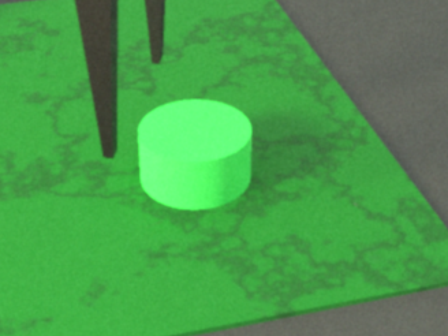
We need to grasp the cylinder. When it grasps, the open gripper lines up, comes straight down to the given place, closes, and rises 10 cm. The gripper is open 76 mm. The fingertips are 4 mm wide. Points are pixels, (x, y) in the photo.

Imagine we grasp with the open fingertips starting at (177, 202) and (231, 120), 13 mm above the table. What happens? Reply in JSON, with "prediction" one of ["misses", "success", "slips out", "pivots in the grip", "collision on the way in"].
{"prediction": "success"}
